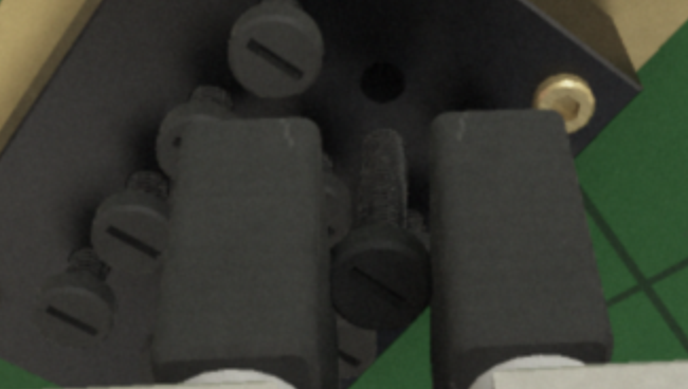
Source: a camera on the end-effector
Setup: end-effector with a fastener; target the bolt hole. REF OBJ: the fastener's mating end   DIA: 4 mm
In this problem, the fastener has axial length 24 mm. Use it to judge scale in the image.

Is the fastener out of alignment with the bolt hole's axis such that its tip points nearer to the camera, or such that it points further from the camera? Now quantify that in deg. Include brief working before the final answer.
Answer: If it were straight, the fastener would be seen about 31° from end-on
It's seen about 25° from end-on
Its rear end leans 31 - 25 = 6° nearer to the camera, so its tip points further from the camera
=> further, 6 degrees
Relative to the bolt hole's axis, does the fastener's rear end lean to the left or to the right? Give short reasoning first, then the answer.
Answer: Tip at (384, 148)
20 mm back along its center line: (380, 263)
If it were straight, that would be at (392, 286)
The difference has a component of 10.0 px to the left
At about 13.57 px/mm, that's 10.0 / 13.57 = 0.7 mm
Its rear end leans asin(0.7 / 20) = 2° that way, so its tip points to the right
=> left
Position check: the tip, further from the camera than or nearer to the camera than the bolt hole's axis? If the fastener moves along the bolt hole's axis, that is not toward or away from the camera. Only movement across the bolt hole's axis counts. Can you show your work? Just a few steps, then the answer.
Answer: Tip at (384, 148), bolt hole at (382, 82)
Gap along the axis ≈ 7.0 mm
Pushed straight in, it lands at (382, 110)
Its miss has a component of 27.5 px further from the camera
Scale that way ≈ 9.63 px/mm
Offset = 27.5 / 9.63 = 2.9 mm
=> further
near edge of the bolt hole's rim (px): (381, 61)
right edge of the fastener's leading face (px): (406, 147)
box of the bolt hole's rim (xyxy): [359, 61, 405, 103]
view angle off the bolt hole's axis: 28 degrees
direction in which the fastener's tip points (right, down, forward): [-0.02, -0.51, 0.86]
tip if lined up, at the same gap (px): (384, 120)
